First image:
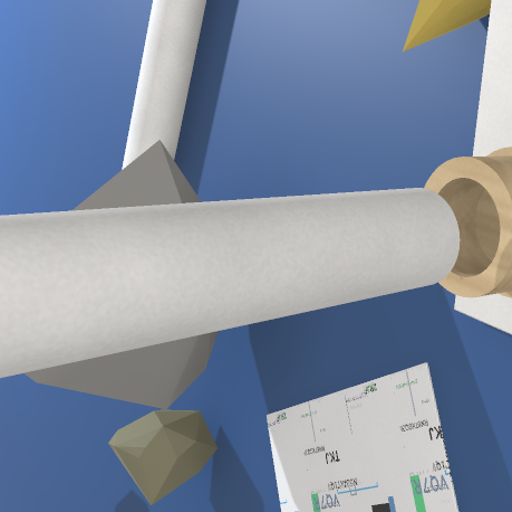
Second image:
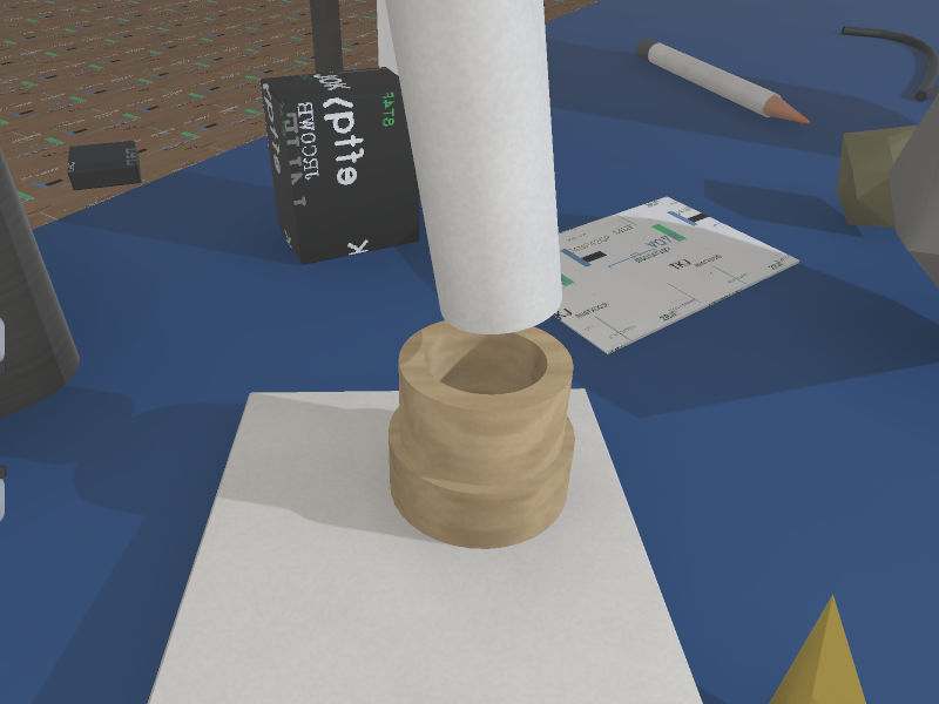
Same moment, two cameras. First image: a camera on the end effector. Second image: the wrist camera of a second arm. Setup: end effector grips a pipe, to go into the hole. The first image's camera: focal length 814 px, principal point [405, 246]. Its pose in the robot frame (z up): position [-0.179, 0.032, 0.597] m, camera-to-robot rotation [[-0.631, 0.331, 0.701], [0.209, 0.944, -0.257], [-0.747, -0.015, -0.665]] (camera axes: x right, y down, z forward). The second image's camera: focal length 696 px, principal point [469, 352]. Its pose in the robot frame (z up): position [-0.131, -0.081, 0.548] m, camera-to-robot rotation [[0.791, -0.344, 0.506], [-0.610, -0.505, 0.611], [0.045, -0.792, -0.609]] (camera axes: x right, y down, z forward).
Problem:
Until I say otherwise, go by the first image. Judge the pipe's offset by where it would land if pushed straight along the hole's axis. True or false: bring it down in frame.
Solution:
False
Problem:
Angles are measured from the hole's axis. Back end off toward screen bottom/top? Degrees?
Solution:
Toward screen bottom, 2°
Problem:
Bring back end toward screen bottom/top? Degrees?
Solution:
Toward screen top, 2°
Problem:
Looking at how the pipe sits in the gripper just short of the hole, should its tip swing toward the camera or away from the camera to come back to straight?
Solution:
Its tip should swing 10° toward the camera.
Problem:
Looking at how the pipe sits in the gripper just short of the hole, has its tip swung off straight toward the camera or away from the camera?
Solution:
Its tip has swung 10° away from the camera.
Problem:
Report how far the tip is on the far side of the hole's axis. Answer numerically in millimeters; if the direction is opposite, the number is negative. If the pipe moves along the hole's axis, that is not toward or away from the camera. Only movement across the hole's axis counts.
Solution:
2.5
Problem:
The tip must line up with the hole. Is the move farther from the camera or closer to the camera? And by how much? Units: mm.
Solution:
closer, 2.5 mm
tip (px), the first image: [419, 237]
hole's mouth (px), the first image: [463, 227]
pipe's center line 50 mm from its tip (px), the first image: [216, 265]
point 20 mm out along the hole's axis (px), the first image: [388, 234]
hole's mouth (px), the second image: [486, 358]
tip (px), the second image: [500, 301]
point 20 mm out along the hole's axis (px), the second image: [492, 247]
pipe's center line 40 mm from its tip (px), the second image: [468, 34]
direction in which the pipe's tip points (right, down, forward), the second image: [0.13, 0.82, 0.56]
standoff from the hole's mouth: 9.9 mm
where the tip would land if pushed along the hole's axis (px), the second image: [497, 353]
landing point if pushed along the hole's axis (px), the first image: [455, 233]
